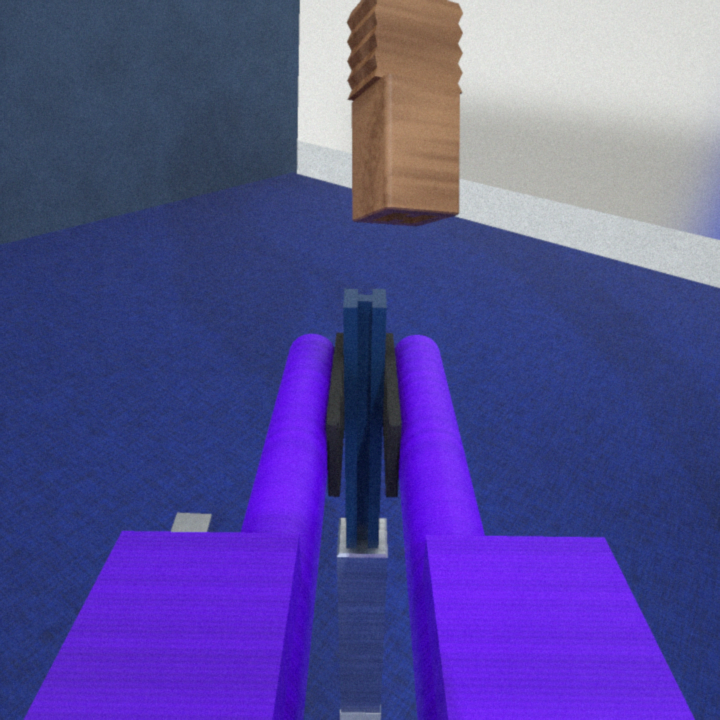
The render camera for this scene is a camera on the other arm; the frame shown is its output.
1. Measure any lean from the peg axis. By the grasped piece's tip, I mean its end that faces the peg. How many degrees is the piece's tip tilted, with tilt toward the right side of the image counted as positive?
2°
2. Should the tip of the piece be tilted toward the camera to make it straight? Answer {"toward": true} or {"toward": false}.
{"toward": false}
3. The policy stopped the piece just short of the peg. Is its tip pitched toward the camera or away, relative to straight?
Its tip is pitched toward the camera.
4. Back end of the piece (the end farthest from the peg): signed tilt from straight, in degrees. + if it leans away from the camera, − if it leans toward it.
28°
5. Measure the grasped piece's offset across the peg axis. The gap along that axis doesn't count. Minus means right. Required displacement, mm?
7 mm
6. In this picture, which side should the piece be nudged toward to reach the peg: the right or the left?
It should be nudged toward the left.
